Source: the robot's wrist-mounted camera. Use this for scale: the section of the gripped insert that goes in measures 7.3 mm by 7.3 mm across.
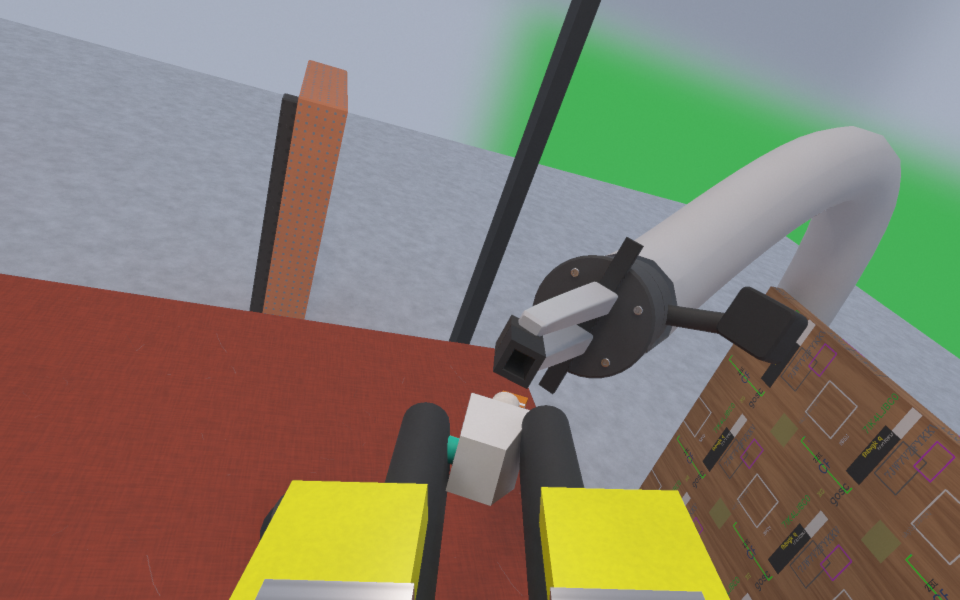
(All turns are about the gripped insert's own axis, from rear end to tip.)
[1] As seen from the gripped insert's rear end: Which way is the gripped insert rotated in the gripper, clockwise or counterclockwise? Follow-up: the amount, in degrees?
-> Clockwise, 13.9 degrees

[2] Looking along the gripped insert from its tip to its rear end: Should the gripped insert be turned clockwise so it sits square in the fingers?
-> Yes
